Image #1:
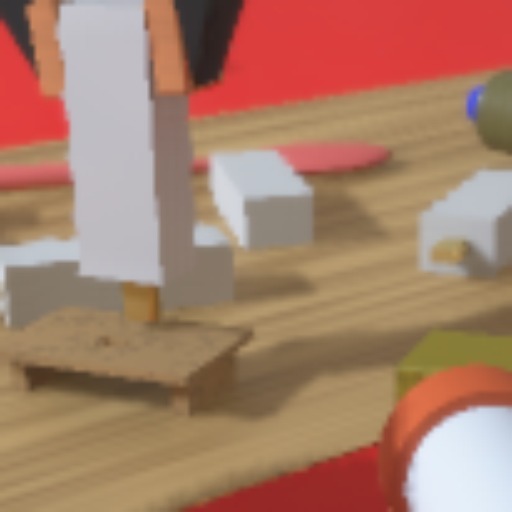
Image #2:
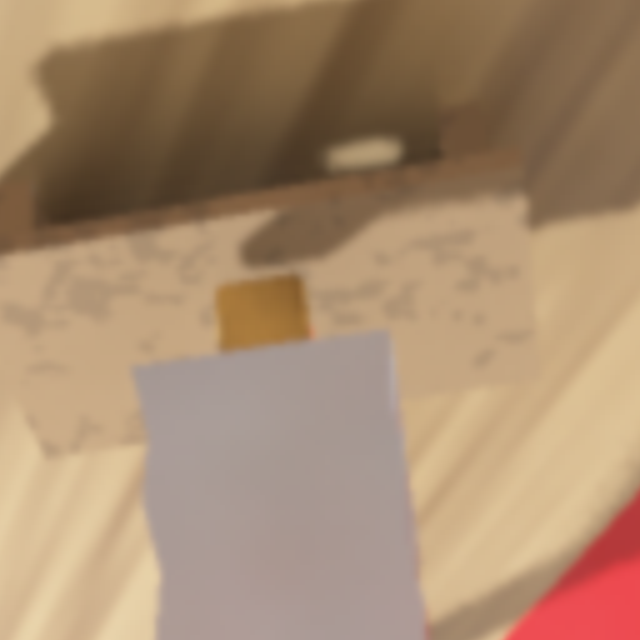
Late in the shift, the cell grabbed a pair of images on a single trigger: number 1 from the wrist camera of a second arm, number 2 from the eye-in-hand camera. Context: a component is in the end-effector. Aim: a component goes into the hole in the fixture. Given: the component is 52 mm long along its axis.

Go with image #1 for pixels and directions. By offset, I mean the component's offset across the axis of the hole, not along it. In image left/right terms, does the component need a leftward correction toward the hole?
Yes

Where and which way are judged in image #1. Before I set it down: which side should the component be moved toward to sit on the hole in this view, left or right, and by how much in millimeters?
Left, 5.1 millimeters

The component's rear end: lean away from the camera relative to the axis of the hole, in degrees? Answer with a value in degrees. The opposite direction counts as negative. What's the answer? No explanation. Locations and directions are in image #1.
0

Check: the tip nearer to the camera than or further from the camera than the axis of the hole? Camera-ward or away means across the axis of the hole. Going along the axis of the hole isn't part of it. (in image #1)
further

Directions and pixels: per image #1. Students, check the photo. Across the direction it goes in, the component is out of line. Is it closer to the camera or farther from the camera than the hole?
Farther

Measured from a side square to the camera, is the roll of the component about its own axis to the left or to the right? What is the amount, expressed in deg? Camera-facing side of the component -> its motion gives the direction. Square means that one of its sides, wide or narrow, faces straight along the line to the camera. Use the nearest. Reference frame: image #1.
Unclear from this view: probably between 56 degrees left and 8 degrees right. A closer look or another angle would help.
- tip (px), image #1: (143, 318)
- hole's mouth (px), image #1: (114, 342)
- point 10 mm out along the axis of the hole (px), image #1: (109, 284)
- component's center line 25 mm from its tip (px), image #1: (132, 173)
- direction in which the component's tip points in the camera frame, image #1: [0.01, 0.94, 0.35]
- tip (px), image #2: (260, 292)
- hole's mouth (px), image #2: (264, 342)
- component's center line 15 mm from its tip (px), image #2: (282, 488)
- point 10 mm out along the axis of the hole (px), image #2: (277, 465)
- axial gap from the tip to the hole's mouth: 1.8 mm
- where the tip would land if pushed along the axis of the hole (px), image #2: (258, 270)
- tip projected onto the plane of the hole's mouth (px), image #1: (143, 327)

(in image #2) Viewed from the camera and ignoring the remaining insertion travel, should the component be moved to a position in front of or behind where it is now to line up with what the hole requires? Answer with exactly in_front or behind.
behind
